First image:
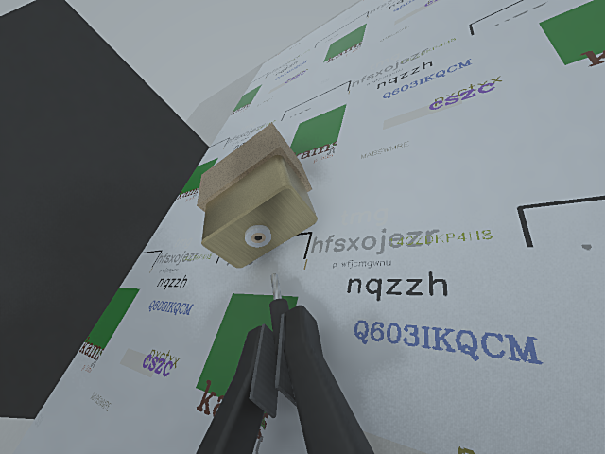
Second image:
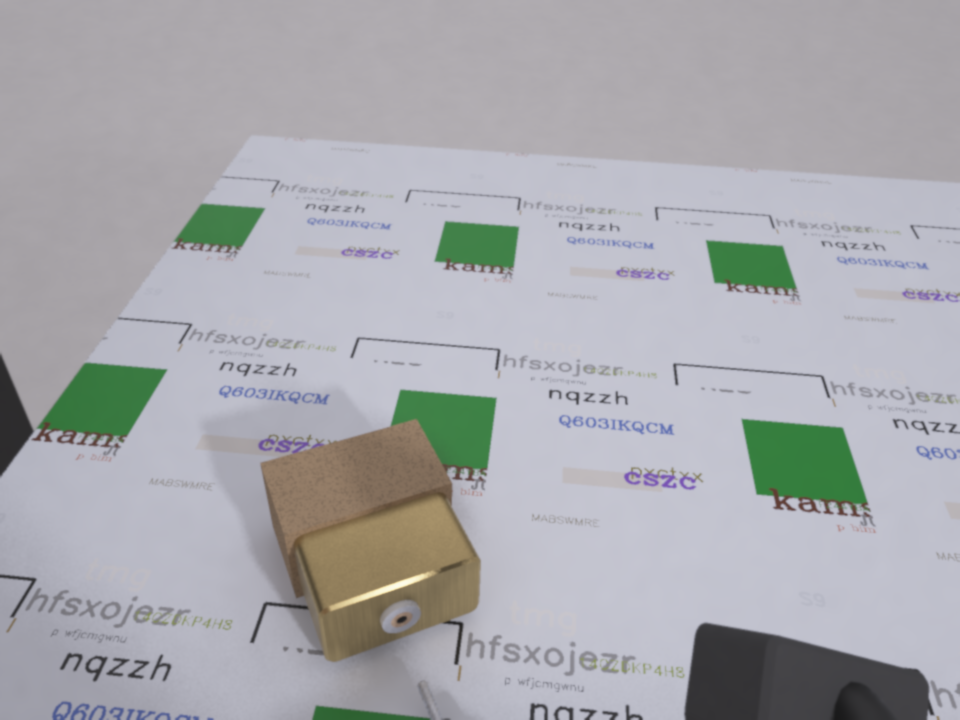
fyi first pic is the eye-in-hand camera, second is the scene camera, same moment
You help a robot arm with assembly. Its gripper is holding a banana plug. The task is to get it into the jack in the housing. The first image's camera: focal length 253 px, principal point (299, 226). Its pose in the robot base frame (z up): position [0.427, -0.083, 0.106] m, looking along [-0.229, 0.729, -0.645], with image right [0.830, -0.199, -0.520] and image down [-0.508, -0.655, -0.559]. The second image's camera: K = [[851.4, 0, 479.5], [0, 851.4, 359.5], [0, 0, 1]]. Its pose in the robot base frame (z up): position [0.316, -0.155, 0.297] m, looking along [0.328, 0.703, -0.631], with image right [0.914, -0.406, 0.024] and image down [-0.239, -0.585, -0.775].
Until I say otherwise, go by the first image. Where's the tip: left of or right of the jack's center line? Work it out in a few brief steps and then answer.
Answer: Tip at (274, 274), jack at (258, 237)
Gap along the axis ≈ 20.6 mm
Pushed straight in, it lands at (269, 248)
Its miss has a component of 9.9 px right
Scale that way ≈ 1.7 px/mm
Offset = 9.9 / 1.7 = 5.8 mm
=> right
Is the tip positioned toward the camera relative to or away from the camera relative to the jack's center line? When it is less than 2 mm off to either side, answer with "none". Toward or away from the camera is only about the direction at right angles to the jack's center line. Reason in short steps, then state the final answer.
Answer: The first image: tip at (274, 274), jack at (258, 237)
The second image: tip at (421, 683), jack at (401, 619)
Let g be the gap along the axis, d the offset away from the first image's camera, and s the offset to the right in the first image
s ≈ 5.8 mm
In the first image it looks 21.2 mm out along the axis: 0.69 g + 0.72 d - 0.02 s = 21.2
In the second image it looks -2.4 mm across the axis (right is positive): -0.68 d + 0.73 s = -2.4
Solving: g = 20.7 mm, d = 9.8 mm
=> away
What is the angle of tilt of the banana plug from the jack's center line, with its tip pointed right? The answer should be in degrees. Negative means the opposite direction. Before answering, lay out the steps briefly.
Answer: Tip at (274, 274)
20 mm back along its center line: (279, 307)
If it were straight, that would be at (279, 307)
The difference has a component of 0.0 px left
At about 2.05 px/mm, that's 0.0 / 2.05 = 0.0 mm
Its tail end leans asin(0.0 / 20) = 0° that way
=> 0
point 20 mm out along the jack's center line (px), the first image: (261, 264)
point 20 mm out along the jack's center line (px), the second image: (420, 664)
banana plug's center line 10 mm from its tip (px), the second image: (431, 706)
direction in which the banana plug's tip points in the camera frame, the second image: [-0.41, -0.58, 0.70]
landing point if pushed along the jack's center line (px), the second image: (402, 637)
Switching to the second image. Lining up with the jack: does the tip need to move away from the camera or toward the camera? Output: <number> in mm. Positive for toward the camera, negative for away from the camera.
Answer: 11.1
